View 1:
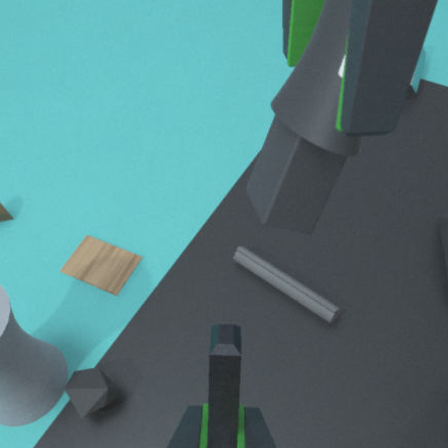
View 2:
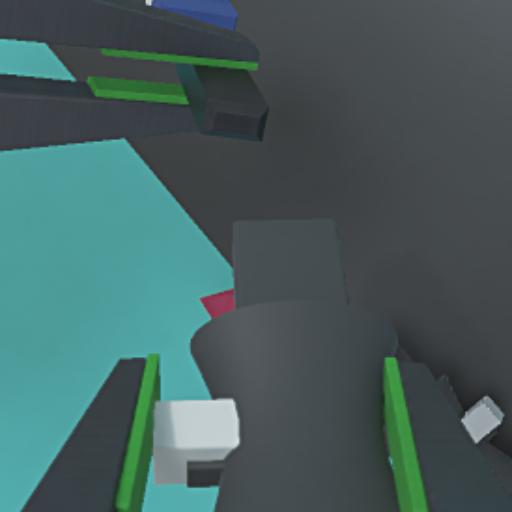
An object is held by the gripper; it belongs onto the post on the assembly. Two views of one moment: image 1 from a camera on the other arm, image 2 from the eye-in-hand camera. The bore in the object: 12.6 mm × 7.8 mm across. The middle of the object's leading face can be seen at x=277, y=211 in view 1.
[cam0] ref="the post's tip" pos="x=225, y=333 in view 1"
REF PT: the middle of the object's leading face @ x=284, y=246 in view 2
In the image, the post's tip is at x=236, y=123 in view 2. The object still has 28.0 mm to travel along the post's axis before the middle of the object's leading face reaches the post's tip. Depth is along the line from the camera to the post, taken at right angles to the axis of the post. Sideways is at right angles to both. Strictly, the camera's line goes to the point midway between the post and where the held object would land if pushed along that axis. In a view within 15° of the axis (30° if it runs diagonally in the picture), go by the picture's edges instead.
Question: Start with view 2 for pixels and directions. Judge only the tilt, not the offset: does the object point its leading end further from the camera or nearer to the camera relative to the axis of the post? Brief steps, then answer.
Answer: Leading end at x=284, y=246
30 mm back along its center line: x=299, y=397
If it were straight, that would be at x=329, y=344
The difference has a component of 40.0 px further from the camera
At about 6.34 px/mm, that's 40.0 / 6.34 = 6.3 mm
Its back end leans asin(6.3 / 30) = 12° that way, so its leading end points nearer to the camera
=> Nearer
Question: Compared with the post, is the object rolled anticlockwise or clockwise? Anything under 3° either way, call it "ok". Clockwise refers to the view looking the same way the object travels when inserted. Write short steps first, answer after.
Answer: Across its leading end, its midline runs from x=232, y=247 to x=335, y=245
Matched to the post, that would run from x=234, y=238 to x=333, y=254
So it's rolled about 13° anticlockwise
=> Anticlockwise
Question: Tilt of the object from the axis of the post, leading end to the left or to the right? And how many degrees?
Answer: Right, 13°
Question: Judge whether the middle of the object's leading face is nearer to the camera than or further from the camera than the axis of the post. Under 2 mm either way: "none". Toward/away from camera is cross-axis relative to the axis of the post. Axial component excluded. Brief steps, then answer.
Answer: View 2: leading end at x=284, y=246, post at x=236, y=123
View 1: leading end at x=277, y=211, post at x=225, y=333
Let g be the gap along the axis, d the offset away from view 2's camera, and s the offset to the right in view 2
s ≈ -1.7 mm
In view 2 it looks 21.1 mm out along the axis: 0.38 g + 0.93 d + 0.01 s = 21.1
In view 1 it looks 26.5 mm out along the axis: 0.85 g + 0.31 d + 0.43 s = 26.5
Solving: g = 27.9 mm, d = 11.3 mm
=> Further
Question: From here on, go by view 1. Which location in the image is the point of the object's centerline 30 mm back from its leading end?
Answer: x=332, y=81
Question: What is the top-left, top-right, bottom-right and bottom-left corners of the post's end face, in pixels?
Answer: x=218, y=323, x=233, y=324, x=233, y=344, x=217, y=343
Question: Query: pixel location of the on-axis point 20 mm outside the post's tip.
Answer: x=228, y=253
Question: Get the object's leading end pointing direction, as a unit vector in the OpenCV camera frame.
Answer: [-0.33, 0.85, 0.41]
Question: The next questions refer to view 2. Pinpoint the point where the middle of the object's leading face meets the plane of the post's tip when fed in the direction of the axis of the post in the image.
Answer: x=253, y=179
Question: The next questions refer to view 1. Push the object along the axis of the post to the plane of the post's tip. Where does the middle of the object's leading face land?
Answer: x=270, y=323
